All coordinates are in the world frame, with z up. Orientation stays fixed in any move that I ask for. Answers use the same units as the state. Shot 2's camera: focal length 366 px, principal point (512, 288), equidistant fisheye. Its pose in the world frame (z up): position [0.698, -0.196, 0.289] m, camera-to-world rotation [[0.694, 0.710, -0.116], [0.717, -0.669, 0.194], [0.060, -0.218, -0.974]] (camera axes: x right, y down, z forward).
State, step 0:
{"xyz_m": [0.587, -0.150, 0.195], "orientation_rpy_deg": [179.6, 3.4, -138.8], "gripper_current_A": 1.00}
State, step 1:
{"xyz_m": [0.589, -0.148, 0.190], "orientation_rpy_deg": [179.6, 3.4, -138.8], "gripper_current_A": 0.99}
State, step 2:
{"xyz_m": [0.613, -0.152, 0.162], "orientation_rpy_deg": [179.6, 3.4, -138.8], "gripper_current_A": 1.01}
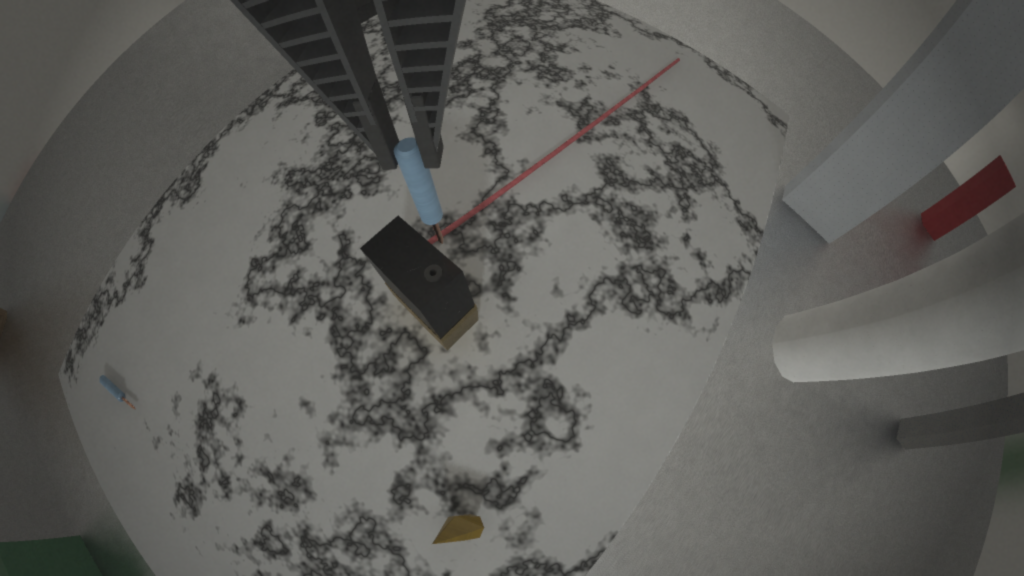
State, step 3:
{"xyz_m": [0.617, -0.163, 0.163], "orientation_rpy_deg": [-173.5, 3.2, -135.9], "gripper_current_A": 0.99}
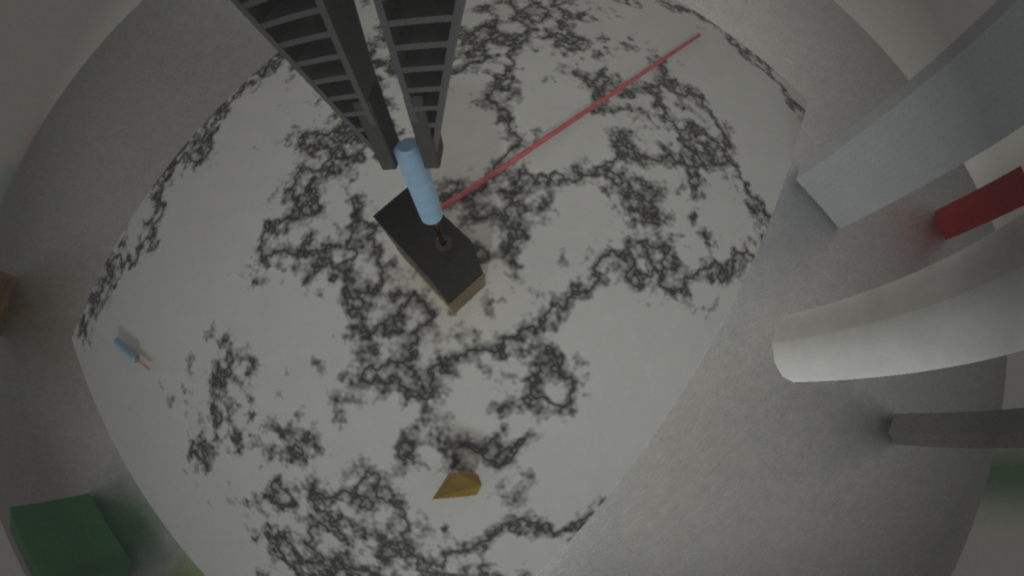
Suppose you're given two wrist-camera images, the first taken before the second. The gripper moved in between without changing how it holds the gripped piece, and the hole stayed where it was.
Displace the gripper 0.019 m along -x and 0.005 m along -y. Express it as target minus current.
[-0.019, -0.005, 0.000]
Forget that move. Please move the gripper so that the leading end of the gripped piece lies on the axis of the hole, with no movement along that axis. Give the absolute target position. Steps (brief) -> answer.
Now at [0.617, -0.163, 0.163]
Move by [-0.001, 0.001, 0.000]
x: 0.617 - 0.001 = 0.616
y: -0.163 + 0.001 = -0.162
z: 0.163 + 0.000 = 0.163
So: [0.616, -0.162, 0.163]
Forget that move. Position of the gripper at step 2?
[0.613, -0.152, 0.162]
